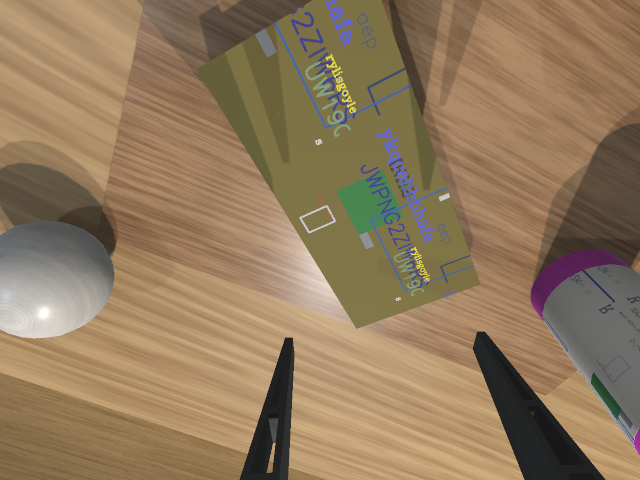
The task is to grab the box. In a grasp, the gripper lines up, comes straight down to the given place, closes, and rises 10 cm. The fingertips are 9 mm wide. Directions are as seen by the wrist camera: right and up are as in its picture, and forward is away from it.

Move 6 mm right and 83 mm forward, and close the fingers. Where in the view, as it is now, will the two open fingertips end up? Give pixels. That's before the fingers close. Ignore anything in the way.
(313, 305) and (425, 301)

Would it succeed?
No.
